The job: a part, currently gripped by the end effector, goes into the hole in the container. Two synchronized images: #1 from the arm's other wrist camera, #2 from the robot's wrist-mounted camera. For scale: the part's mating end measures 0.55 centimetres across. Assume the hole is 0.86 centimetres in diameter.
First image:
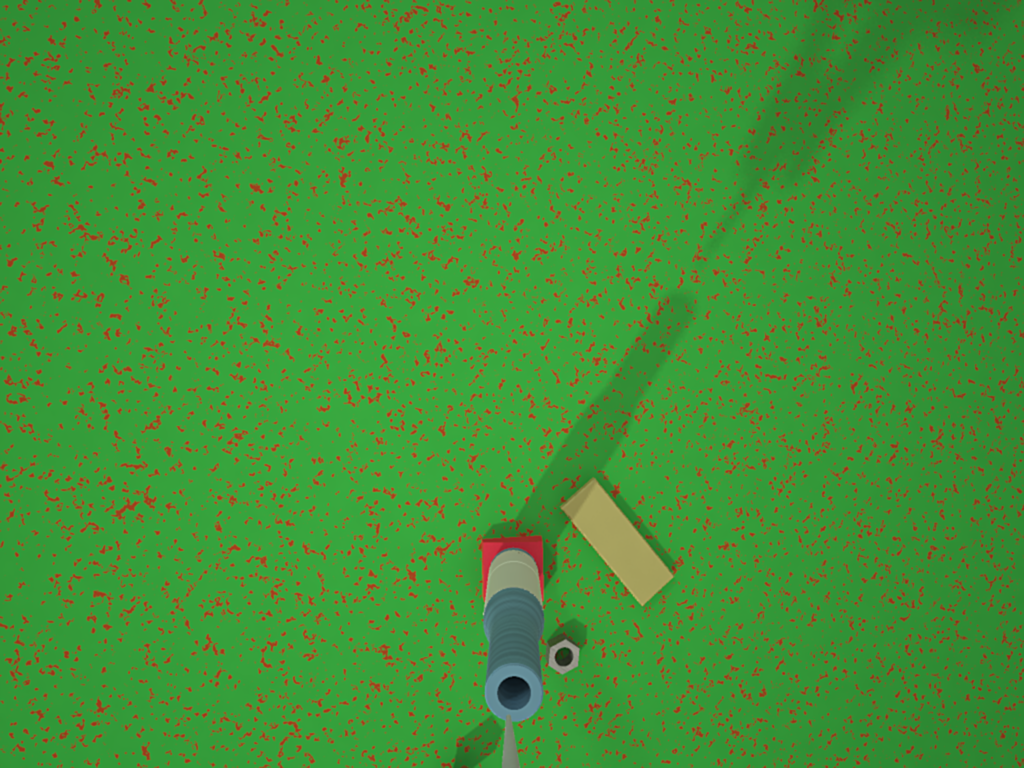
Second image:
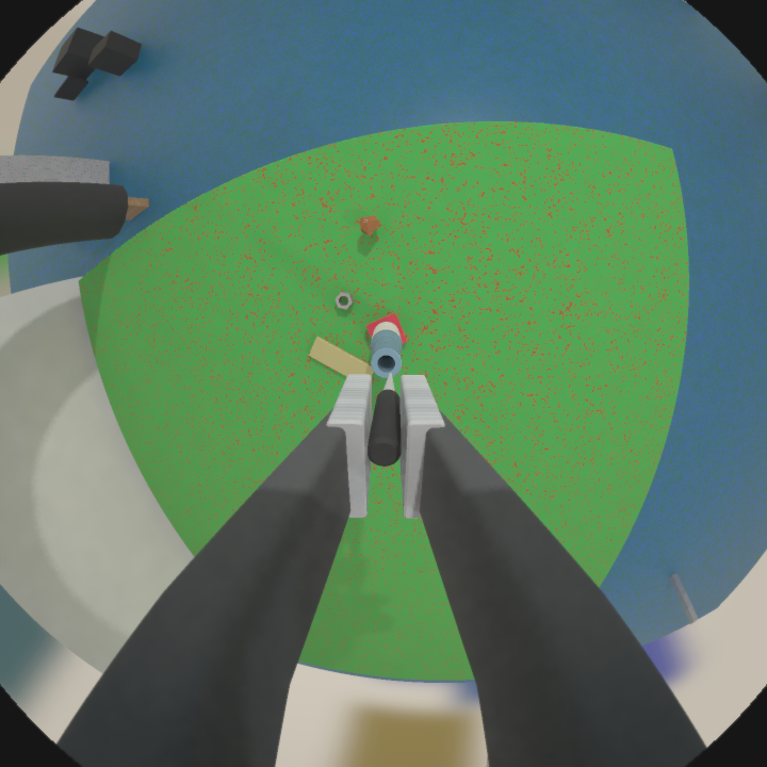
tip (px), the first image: [508, 716]
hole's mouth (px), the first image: [514, 693]
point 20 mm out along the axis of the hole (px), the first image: [514, 740]
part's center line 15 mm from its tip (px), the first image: [510, 758]
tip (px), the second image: [390, 374]
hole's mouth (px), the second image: [386, 363]
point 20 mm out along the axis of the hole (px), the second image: [386, 375]
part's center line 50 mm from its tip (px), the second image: [386, 422]
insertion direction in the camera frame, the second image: [0.01, -0.31, 0.95]
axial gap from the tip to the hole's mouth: 14 mm
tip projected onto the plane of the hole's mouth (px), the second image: [390, 366]
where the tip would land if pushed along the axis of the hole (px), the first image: [508, 686]
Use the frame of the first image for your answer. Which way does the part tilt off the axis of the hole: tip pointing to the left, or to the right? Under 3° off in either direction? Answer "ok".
ok
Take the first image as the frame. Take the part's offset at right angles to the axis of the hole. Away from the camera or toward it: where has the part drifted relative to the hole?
Toward it
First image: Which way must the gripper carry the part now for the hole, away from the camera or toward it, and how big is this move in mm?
Away from the camera, 2 mm.
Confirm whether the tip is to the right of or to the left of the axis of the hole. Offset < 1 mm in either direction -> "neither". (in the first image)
left
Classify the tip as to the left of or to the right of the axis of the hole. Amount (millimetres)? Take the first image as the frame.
left, 1 mm
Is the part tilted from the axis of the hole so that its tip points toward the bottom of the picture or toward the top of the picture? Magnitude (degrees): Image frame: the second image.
0°
